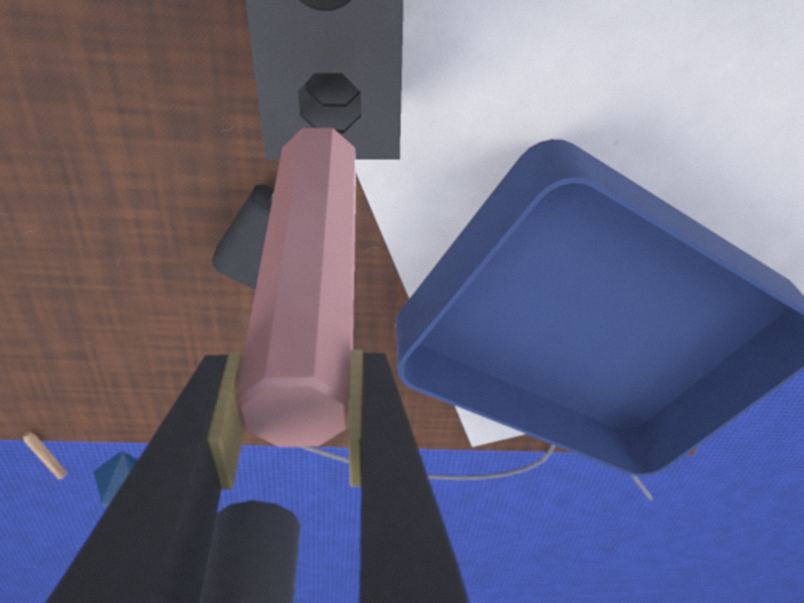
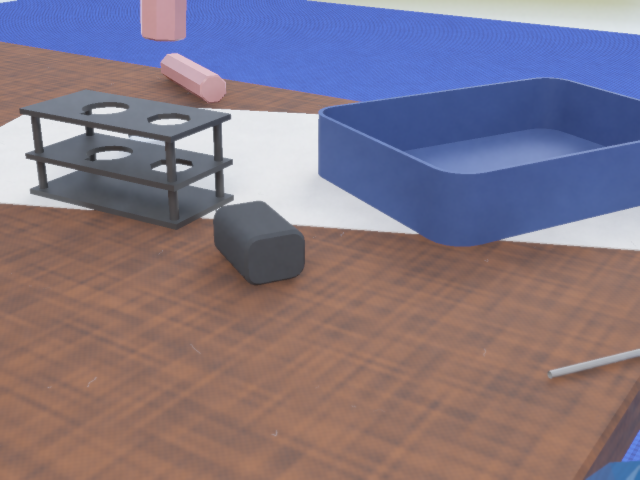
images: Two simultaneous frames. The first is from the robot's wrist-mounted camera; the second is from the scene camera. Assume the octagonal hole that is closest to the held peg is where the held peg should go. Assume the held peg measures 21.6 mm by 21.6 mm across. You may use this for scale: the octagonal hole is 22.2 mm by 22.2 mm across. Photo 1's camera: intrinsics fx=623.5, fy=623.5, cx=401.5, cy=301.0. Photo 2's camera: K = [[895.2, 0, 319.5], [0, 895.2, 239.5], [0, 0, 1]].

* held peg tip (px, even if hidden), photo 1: (319, 158)
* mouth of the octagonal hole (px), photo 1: (330, 104)
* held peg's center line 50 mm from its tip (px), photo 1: (309, 264)
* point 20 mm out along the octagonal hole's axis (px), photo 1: (327, 126)
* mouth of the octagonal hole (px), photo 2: (168, 118)
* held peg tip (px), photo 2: (163, 37)
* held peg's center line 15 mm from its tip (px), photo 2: (163, 6)
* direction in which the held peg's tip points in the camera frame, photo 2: [-0.07, 0.90, 0.42]
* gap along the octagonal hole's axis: 0.0426 m
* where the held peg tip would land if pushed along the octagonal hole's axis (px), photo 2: (168, 119)
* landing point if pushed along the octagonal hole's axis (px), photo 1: (327, 105)

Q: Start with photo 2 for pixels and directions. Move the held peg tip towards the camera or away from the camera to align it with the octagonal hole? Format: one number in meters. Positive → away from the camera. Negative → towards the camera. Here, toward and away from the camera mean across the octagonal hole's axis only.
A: 0.0010

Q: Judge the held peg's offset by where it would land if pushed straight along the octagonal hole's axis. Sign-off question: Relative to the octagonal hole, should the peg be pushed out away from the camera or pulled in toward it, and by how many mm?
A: Out away from the camera, 1.0 mm

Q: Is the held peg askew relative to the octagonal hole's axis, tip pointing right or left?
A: left

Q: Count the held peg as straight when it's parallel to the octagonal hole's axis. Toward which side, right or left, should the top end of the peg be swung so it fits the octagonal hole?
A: left
